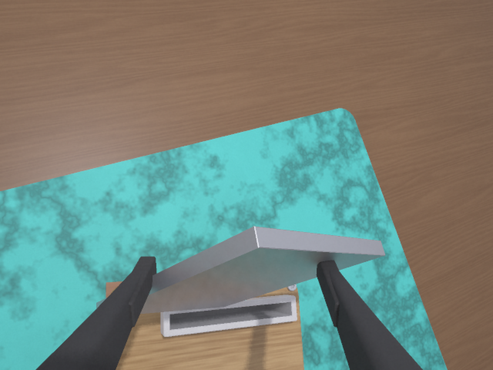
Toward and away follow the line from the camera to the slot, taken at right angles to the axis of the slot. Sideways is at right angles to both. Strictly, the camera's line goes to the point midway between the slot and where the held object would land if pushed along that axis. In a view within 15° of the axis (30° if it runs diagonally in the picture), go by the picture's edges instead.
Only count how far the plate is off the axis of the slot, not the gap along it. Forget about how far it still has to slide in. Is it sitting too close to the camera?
Yes
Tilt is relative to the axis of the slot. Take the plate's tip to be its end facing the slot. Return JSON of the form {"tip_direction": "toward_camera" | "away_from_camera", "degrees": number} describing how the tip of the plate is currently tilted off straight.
{"tip_direction": "toward_camera", "degrees": 15.9}
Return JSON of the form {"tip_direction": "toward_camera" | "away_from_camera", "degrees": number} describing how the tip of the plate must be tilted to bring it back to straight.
{"tip_direction": "away_from_camera", "degrees": 15.9}
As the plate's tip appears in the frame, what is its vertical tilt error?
Tip tilted down
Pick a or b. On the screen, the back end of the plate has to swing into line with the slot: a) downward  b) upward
a
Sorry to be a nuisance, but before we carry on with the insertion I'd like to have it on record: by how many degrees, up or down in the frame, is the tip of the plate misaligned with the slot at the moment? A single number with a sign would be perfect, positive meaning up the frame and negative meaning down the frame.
-23.0°
